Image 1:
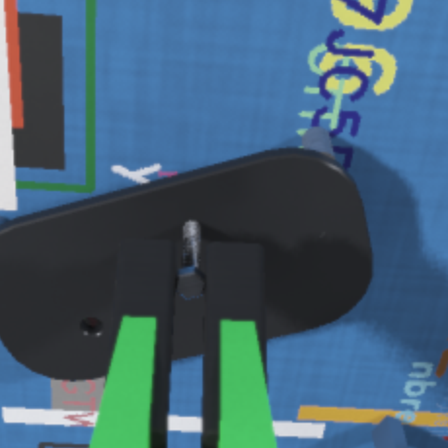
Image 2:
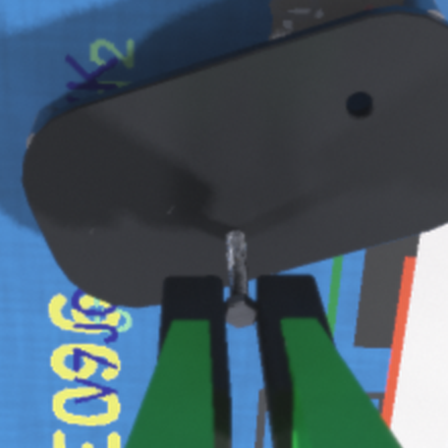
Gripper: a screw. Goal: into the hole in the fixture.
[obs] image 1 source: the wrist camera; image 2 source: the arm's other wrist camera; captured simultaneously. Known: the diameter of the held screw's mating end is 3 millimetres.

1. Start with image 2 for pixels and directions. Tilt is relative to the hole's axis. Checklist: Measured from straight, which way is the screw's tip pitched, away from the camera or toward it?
The tip is pitched 4° toward the camera.
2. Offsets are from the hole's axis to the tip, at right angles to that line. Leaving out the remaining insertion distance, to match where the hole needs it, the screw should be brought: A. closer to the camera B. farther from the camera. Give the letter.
A
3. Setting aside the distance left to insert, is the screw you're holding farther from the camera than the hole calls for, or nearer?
Farther
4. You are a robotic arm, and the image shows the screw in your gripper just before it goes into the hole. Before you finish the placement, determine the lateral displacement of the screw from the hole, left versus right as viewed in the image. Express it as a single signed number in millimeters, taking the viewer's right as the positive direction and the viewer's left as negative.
-21.9 mm
